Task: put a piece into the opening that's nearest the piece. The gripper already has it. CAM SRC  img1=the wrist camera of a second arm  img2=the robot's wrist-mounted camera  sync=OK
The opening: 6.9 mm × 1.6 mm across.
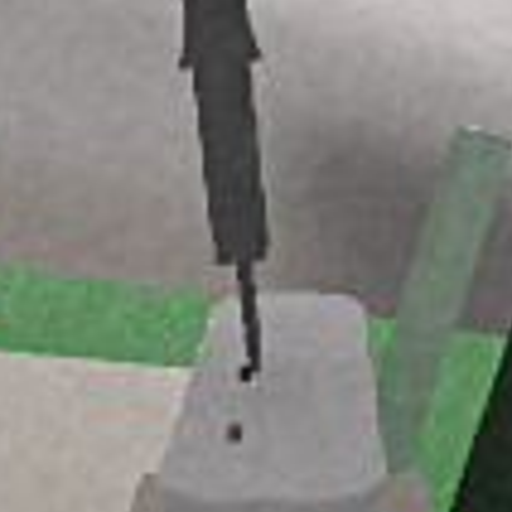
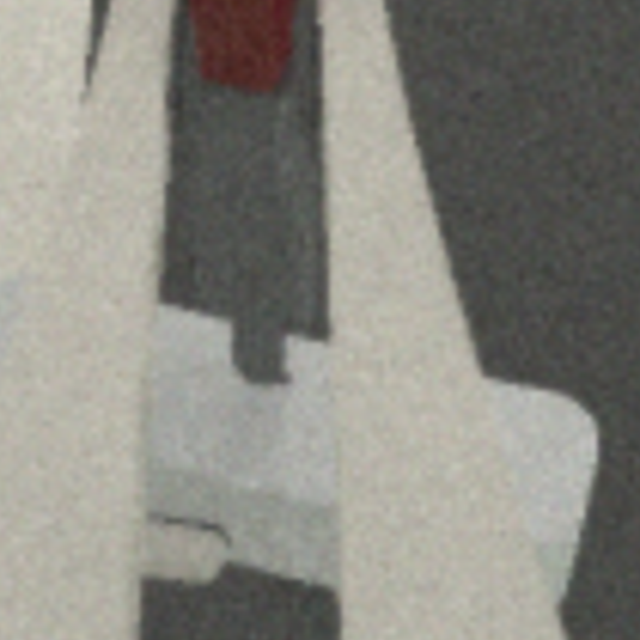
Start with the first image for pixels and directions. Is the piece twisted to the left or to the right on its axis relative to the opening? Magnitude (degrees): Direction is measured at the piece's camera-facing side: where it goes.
Hard to tell from this view: probably between 15 deg left and 13 deg right. A closer look or another angle would help.
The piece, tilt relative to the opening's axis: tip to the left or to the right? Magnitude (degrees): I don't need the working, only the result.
Right, 5 deg
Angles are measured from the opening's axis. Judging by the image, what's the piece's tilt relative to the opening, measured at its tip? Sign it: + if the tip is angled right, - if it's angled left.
5°
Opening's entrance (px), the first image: [245, 372]
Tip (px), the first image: [256, 370]
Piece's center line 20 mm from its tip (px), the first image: [238, 212]
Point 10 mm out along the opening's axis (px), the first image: [243, 293]
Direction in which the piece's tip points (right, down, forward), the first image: [0.09, 0.91, 0.40]
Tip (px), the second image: [260, 382]
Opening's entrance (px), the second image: [264, 374]
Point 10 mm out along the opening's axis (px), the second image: [260, 329]
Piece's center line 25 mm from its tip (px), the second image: [254, 246]
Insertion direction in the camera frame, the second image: [0.04, 0.74, 0.67]
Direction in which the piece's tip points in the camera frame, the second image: [0.02, 0.80, 0.60]
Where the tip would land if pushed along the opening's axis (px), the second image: [260, 383]
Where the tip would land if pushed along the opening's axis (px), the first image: [256, 372]
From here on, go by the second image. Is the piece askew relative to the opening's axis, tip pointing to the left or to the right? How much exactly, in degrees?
Left, 2 deg
